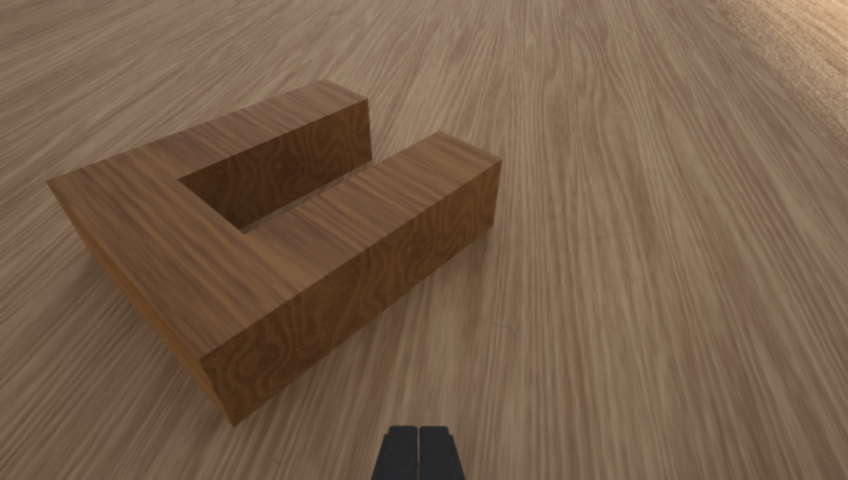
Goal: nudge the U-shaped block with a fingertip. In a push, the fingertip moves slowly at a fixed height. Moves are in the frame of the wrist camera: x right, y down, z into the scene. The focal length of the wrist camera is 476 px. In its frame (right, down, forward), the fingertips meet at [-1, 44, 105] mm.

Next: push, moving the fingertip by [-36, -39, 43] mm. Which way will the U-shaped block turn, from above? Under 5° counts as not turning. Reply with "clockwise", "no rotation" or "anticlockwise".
no rotation
